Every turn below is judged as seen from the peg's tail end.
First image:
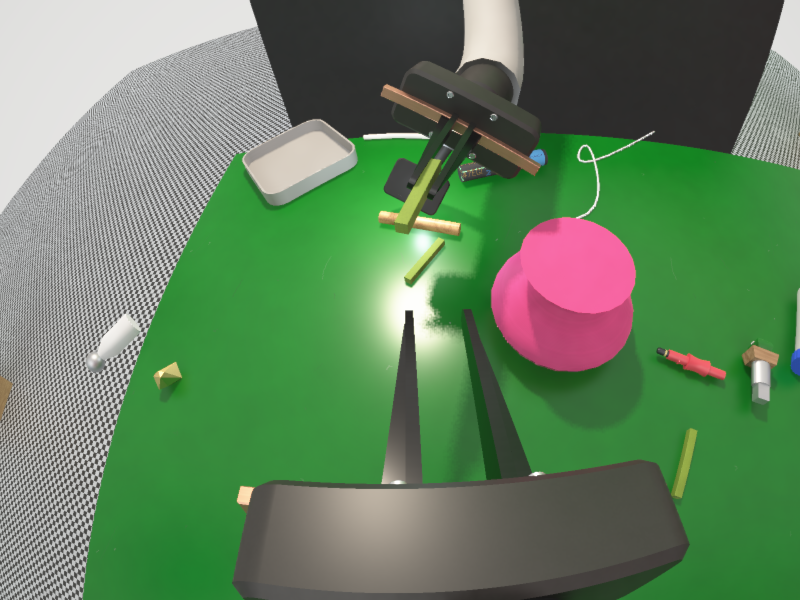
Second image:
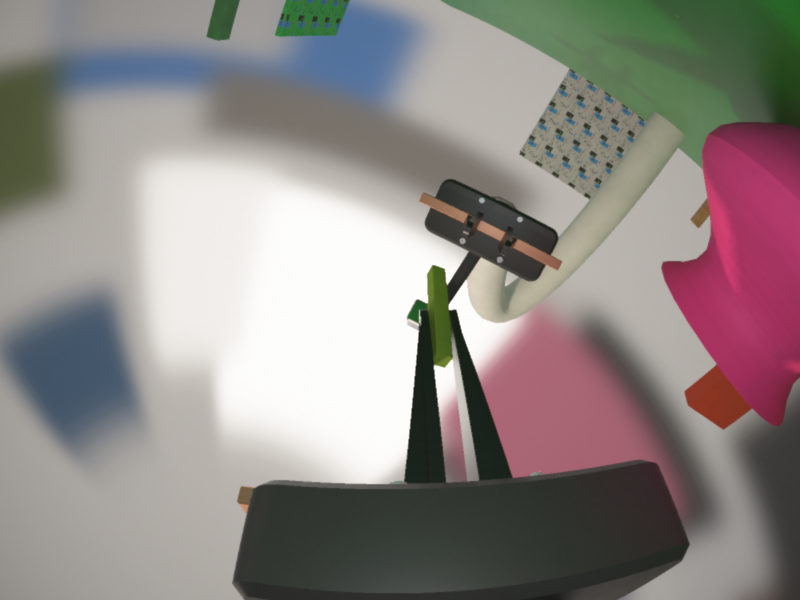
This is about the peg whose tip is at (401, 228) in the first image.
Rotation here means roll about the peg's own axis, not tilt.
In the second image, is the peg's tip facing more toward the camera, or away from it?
away
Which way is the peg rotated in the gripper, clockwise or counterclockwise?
clockwise
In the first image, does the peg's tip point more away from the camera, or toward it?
toward
